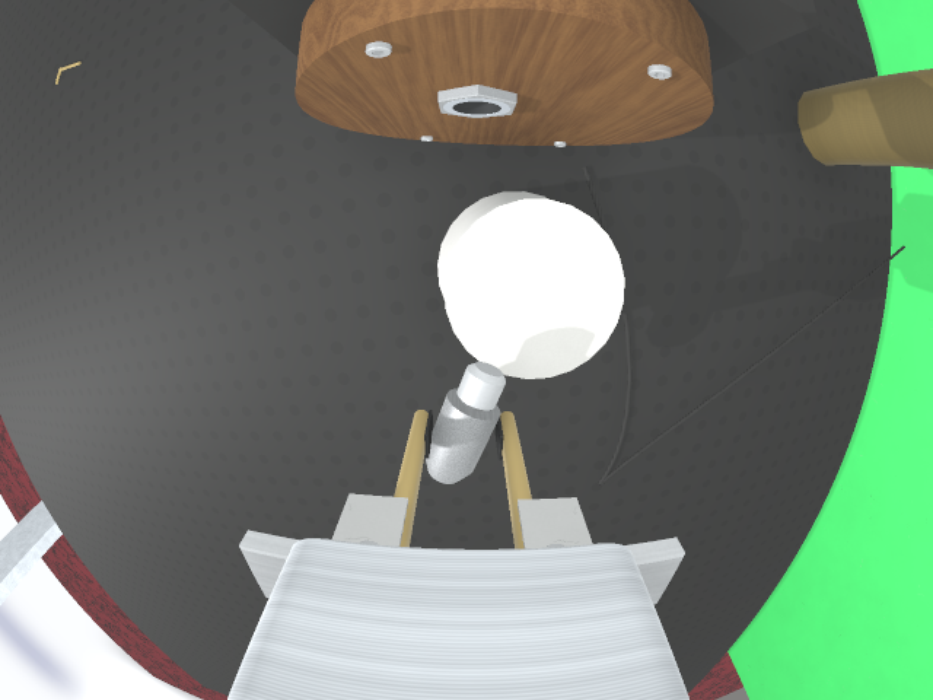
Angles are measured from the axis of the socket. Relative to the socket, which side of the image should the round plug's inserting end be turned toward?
Left
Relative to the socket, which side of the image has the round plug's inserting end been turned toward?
Right
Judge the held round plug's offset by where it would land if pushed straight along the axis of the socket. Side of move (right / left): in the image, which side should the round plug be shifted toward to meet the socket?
Left
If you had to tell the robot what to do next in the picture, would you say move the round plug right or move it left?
I'd say move it left.
